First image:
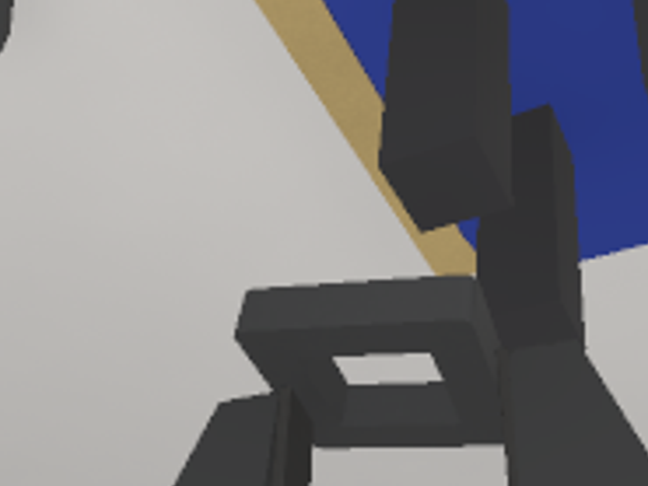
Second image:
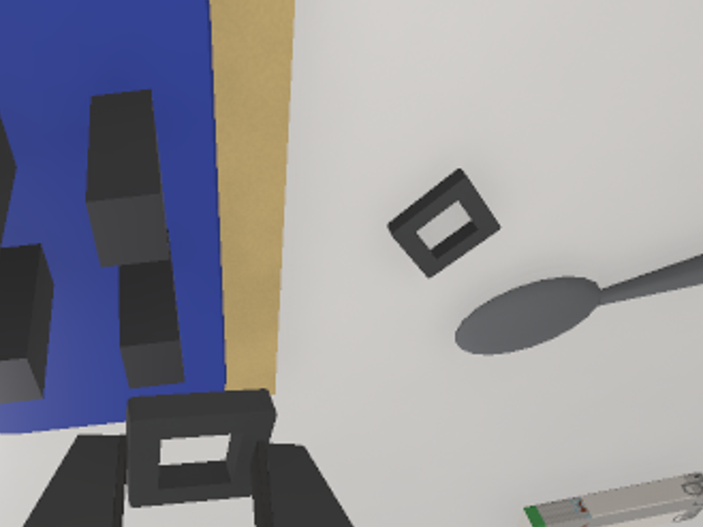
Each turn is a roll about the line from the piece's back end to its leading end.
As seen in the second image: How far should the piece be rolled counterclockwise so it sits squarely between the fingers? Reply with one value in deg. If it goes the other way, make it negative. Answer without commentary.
0
